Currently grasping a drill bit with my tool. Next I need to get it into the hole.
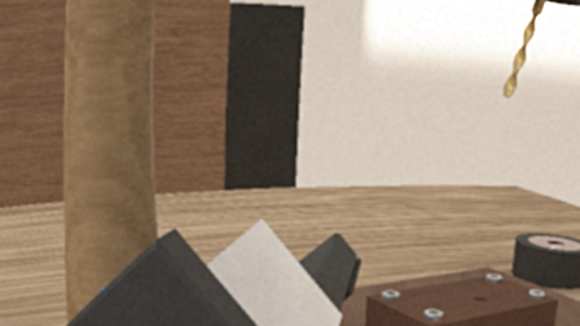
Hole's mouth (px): [480, 298]
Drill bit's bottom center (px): [506, 96]
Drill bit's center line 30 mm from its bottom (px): [537, 9]
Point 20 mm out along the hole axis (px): [486, 240]
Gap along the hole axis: 67.3 mm
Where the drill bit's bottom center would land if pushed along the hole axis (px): [485, 302]
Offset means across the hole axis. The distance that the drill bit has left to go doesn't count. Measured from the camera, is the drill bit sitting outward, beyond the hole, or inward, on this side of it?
Inward
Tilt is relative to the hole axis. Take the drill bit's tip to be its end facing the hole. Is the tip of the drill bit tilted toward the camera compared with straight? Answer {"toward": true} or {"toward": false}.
{"toward": true}
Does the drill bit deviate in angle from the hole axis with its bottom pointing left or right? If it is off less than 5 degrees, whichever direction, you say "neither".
Left
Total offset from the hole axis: 3.3 mm
